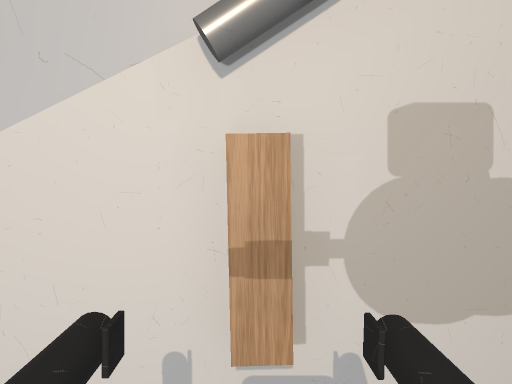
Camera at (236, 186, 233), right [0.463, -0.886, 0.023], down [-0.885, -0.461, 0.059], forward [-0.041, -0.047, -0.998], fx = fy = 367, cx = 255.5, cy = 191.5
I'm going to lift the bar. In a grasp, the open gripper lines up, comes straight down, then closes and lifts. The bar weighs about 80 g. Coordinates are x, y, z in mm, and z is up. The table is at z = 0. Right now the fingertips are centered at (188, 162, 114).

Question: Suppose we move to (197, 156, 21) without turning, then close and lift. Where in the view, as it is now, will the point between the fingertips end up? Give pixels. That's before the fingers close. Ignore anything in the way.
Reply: (262, 254)

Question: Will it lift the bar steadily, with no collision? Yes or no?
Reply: Yes

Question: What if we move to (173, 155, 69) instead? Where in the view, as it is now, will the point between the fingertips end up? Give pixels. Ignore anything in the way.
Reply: (243, 324)

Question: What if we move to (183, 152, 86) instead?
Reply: (262, 323)

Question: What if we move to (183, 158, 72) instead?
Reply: (248, 304)

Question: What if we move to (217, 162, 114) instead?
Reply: (285, 256)
